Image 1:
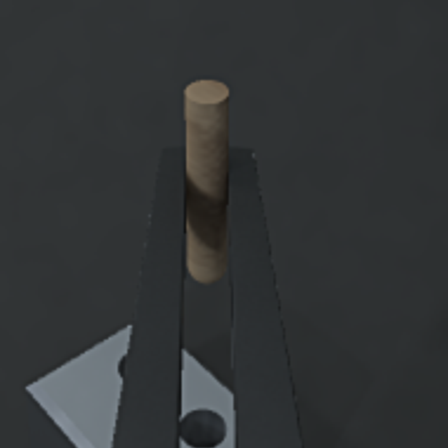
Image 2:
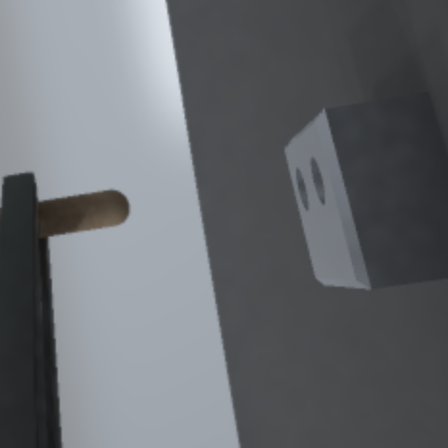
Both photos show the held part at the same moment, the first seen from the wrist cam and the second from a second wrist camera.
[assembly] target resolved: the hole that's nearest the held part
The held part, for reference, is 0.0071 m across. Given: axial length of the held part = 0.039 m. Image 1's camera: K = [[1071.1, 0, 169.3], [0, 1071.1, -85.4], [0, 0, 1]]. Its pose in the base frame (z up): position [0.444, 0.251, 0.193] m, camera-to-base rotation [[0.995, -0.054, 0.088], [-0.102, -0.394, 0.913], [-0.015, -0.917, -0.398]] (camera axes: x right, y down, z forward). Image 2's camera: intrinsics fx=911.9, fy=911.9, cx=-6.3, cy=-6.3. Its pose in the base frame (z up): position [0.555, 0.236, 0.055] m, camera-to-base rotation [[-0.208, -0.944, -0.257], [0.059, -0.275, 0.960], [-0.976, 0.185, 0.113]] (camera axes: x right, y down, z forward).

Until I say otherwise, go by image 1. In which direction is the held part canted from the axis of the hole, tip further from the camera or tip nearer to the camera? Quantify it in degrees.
0 degrees
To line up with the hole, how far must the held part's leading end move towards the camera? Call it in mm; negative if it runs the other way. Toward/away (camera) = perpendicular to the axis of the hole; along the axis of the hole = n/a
0.5
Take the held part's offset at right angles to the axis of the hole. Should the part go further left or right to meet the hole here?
left
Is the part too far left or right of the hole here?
right
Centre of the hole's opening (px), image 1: (202, 428)
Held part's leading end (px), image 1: (207, 278)
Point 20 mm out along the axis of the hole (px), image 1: (202, 350)
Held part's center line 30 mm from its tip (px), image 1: (207, 137)
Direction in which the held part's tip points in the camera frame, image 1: [0.02, 0.92, 0.40]
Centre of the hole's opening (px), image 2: (317, 180)
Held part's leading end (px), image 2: (129, 205)
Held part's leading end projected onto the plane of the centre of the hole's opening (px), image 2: (316, 175)
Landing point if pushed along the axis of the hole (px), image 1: (207, 426)
